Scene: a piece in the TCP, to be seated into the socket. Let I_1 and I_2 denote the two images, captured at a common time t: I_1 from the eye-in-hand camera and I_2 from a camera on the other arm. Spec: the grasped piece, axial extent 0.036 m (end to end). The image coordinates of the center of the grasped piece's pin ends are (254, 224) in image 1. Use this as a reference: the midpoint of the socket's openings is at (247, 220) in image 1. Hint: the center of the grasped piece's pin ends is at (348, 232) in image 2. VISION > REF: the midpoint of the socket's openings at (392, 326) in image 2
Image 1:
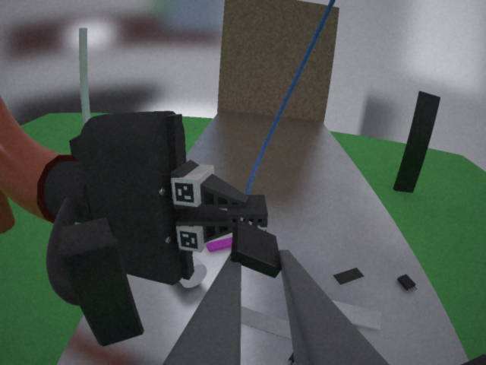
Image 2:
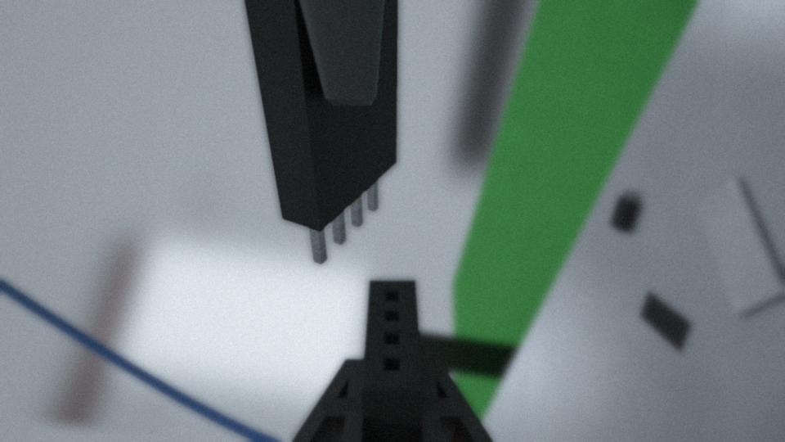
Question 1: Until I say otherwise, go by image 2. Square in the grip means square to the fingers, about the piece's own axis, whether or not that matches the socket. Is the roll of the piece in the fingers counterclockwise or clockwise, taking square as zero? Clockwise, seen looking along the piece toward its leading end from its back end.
Clockwise
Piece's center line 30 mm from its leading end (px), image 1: (256, 257)
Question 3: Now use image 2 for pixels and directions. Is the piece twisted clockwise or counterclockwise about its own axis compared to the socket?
Clockwise
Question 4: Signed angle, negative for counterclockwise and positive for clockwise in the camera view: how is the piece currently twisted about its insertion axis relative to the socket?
27°
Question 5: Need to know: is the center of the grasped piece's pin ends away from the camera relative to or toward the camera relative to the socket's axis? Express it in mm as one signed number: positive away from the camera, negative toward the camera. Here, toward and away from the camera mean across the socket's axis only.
+4
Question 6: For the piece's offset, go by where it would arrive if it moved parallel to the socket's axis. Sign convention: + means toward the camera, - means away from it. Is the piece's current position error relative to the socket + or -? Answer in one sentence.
The error is -.
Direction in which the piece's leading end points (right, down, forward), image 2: [0.00, 0.83, 0.56]
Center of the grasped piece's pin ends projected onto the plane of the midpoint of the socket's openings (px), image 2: (354, 311)
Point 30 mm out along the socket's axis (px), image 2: (392, 170)
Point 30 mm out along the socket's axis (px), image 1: (248, 248)
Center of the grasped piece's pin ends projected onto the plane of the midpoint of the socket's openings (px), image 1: (252, 210)
